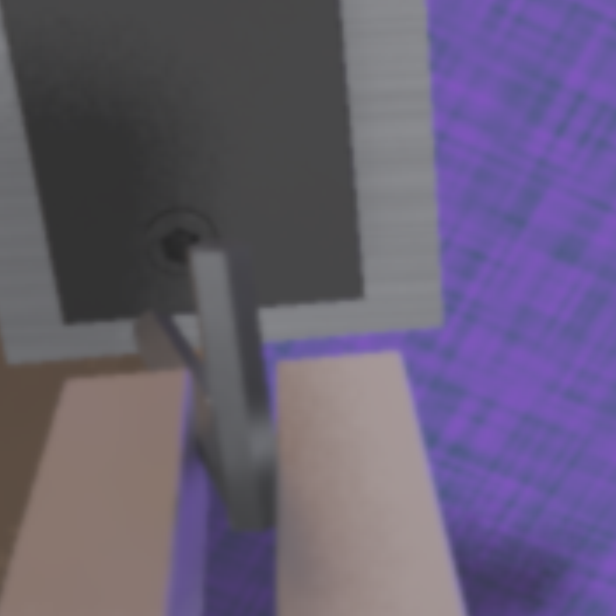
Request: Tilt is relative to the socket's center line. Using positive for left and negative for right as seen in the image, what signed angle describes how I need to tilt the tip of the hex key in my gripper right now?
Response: -10°
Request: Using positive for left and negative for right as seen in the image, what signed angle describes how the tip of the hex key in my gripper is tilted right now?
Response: 10°
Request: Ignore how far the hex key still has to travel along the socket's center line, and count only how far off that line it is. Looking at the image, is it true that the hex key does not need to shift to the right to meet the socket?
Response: No
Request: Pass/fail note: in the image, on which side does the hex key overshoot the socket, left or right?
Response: Left
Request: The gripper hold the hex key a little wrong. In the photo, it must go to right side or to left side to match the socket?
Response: Right side
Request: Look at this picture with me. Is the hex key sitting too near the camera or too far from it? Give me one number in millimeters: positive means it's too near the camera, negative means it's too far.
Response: +9.0 mm
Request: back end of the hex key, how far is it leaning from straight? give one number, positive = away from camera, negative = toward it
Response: -19°
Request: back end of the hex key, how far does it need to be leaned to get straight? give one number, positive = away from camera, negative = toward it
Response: +19°
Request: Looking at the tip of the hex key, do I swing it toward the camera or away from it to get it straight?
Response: Toward
